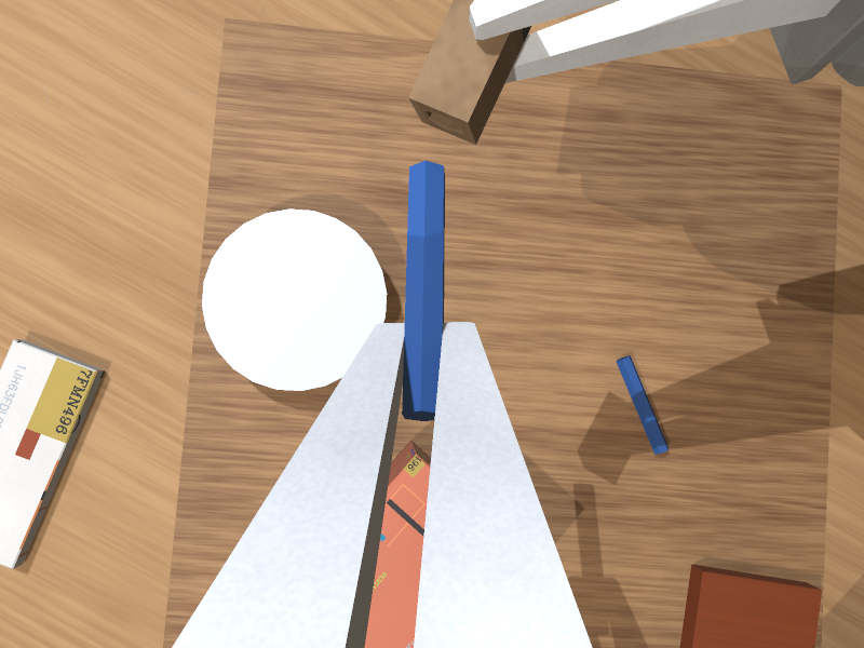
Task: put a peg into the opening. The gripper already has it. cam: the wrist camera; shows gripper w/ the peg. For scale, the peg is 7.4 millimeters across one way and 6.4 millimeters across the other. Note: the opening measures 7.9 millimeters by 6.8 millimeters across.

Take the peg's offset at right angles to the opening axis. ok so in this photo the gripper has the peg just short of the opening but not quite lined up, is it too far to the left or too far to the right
too far to the right

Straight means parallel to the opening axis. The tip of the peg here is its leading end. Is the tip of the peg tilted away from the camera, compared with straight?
Yes

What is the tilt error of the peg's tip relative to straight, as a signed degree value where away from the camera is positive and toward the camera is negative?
+27°

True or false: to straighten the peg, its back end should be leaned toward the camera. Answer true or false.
false

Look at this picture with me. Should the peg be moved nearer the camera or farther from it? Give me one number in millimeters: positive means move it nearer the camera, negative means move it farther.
+3.3 mm

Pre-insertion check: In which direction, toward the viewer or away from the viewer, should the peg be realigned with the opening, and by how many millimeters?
Toward the viewer, 3.3 mm

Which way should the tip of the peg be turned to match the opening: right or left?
Right

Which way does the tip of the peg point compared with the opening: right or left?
Left
